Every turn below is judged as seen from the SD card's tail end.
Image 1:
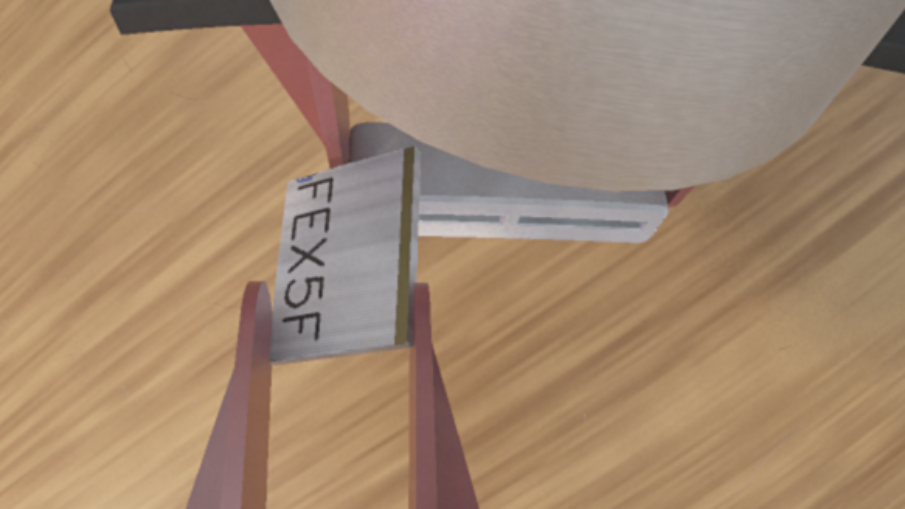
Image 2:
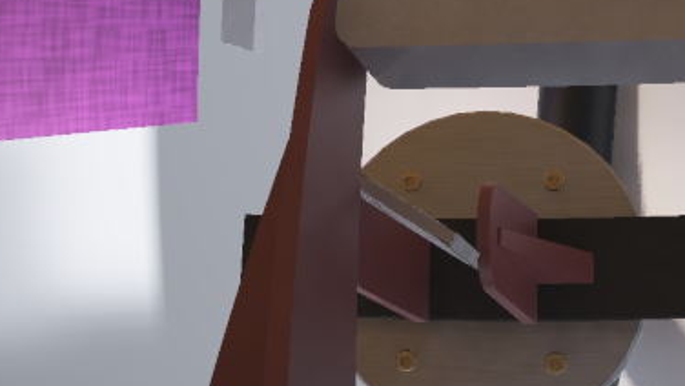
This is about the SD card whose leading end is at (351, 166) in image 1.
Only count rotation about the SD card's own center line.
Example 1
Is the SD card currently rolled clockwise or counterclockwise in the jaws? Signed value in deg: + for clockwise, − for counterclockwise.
-30.5
